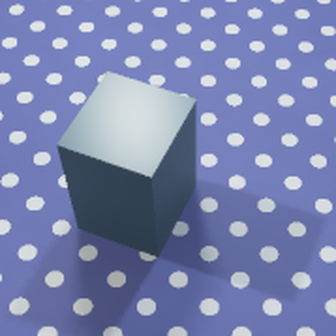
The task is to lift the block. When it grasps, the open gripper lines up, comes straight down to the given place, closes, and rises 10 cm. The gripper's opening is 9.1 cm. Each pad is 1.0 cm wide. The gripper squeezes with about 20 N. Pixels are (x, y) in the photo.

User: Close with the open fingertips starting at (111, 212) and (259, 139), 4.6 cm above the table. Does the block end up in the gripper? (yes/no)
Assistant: no
